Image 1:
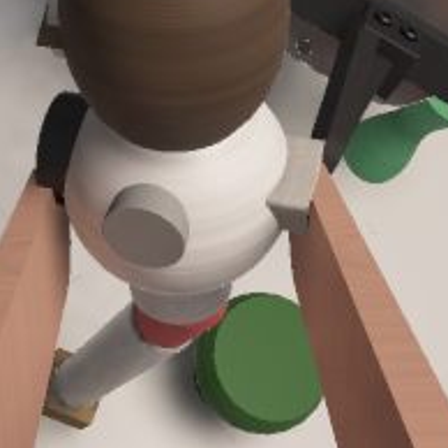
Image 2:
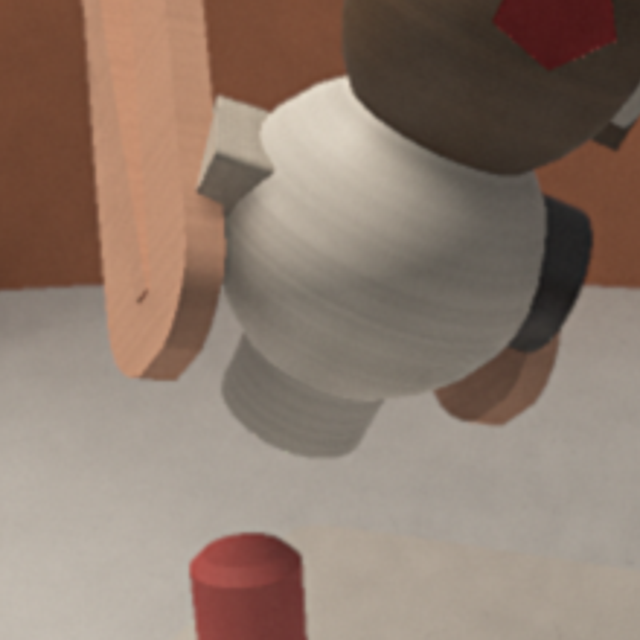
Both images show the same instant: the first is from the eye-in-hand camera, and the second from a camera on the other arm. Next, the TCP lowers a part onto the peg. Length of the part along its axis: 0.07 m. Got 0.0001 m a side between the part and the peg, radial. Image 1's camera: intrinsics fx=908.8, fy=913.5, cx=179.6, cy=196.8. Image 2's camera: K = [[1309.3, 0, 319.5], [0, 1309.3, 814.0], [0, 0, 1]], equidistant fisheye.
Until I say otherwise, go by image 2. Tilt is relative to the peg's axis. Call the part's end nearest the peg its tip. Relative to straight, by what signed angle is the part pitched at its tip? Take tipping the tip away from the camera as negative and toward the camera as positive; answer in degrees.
-19°
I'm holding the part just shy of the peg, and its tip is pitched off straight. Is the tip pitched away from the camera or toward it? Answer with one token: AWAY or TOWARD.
AWAY
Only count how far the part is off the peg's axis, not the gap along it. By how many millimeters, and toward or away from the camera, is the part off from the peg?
5 mm away from the camera.
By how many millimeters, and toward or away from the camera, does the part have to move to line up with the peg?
5 mm toward the camera.
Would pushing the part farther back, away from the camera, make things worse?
Yes
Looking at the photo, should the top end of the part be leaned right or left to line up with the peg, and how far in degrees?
Left, 24°
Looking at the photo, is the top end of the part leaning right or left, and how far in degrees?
Right, 24°
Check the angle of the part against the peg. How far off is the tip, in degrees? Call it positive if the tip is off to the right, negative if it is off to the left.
-24°
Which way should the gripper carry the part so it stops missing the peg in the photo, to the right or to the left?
It should carry it to the left.
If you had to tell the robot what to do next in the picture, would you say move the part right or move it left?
I'd say move it left.
